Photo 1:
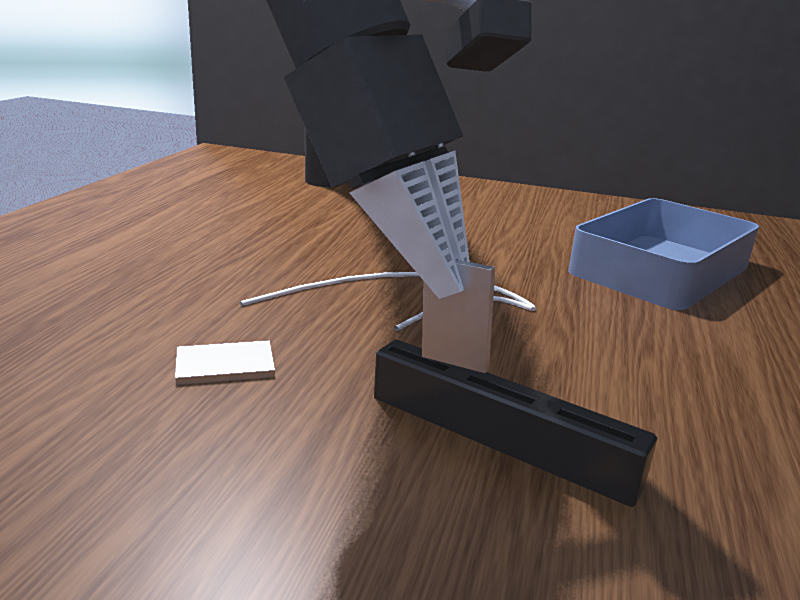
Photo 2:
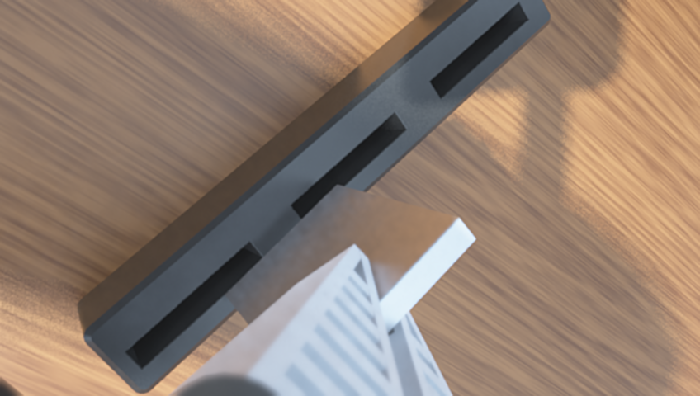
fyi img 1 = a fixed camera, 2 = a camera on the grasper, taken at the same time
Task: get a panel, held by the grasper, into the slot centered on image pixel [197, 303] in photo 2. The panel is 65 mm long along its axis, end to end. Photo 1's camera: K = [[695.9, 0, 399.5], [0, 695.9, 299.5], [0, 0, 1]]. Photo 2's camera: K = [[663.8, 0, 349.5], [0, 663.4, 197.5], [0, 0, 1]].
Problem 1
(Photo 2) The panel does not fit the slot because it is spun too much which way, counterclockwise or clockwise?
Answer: counterclockwise
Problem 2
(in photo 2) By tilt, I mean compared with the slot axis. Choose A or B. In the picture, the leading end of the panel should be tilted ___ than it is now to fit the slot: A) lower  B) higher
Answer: A
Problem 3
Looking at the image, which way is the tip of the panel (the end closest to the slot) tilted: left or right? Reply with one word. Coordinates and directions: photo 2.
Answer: right
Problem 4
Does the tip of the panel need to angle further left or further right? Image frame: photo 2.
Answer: Further left
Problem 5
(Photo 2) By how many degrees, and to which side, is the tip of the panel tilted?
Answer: 3° to the right
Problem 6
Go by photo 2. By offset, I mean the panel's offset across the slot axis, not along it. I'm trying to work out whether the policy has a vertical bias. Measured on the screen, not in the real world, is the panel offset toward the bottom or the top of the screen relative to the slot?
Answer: Top
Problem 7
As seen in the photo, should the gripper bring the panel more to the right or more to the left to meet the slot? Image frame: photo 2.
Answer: It should bring it more to the left.
